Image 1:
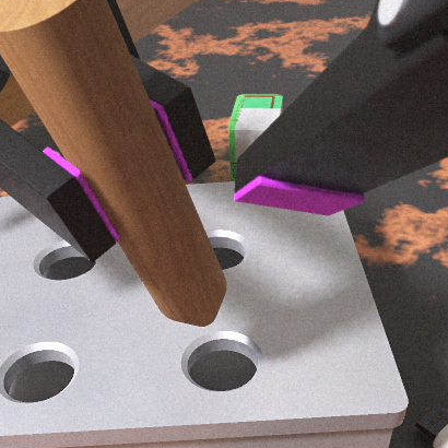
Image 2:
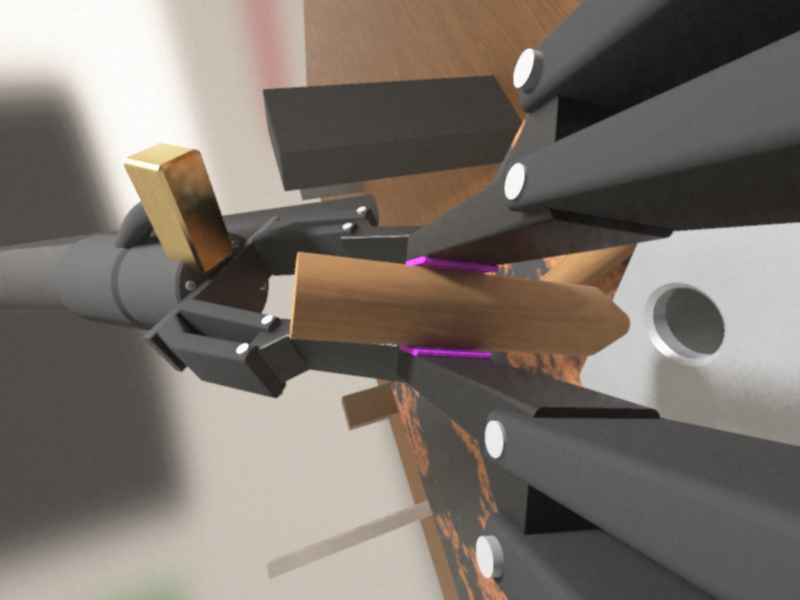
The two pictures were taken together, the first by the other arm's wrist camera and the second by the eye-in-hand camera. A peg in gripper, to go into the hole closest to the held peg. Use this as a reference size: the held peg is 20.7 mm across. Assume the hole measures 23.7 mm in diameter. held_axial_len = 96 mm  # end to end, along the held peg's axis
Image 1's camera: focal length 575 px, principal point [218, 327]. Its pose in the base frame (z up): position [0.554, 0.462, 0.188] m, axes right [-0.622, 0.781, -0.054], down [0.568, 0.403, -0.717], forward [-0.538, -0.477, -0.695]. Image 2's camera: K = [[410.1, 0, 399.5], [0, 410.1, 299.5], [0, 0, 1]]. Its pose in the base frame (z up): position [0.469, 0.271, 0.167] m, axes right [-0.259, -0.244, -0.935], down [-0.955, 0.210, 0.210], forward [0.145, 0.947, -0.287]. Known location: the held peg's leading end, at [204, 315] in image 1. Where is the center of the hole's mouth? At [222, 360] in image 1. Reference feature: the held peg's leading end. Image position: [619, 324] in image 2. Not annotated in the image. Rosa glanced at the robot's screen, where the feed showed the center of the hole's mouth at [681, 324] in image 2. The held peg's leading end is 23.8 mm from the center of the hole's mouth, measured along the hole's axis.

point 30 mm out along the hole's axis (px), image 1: [217, 291]
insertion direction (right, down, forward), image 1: [0.05, 0.72, 0.69]
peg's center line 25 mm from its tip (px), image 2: [549, 317]
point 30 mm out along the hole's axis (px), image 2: [607, 347]
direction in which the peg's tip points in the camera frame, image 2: [0.96, 0.09, 0.28]
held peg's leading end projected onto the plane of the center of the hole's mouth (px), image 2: [677, 307]
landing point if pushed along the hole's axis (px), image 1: [209, 369]
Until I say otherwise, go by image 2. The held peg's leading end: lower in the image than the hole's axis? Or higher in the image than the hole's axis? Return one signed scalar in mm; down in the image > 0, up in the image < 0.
-5.5
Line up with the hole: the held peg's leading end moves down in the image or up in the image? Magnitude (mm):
5.5 mm down
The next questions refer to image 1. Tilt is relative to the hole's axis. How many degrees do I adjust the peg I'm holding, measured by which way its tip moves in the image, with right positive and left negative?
-13.3°
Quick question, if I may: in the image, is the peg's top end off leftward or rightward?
It is off 13.3° leftward.
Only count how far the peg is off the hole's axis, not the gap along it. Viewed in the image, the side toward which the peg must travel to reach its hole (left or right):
Right
